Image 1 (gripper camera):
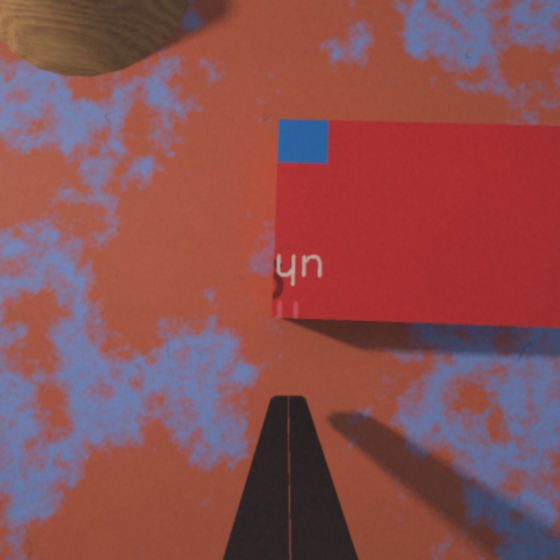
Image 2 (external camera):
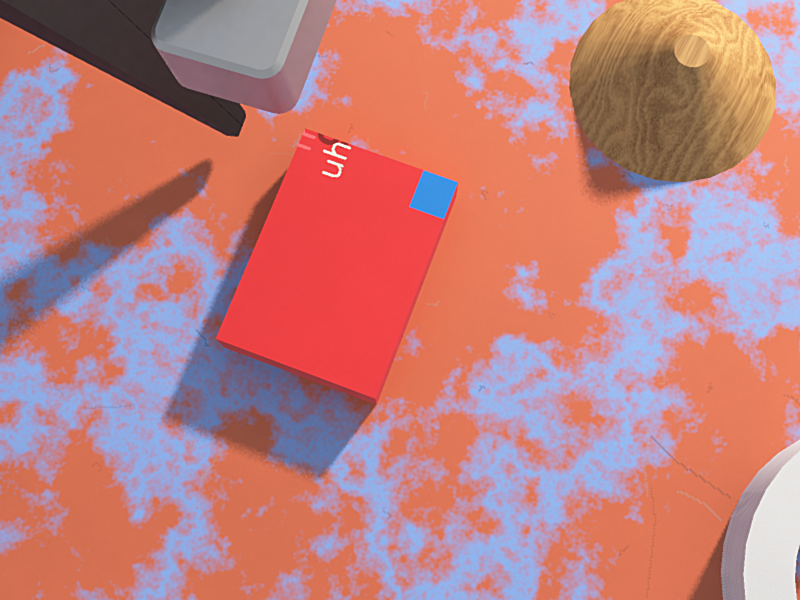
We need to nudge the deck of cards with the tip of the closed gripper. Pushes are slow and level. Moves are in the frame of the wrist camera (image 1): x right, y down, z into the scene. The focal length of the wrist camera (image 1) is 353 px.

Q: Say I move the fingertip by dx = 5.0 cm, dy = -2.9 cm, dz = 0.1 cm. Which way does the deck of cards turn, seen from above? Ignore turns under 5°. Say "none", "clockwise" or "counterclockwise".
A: counterclockwise

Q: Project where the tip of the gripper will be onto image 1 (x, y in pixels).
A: [455, 302]

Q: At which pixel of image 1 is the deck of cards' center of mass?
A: [408, 226]

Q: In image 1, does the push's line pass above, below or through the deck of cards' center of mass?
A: Below it
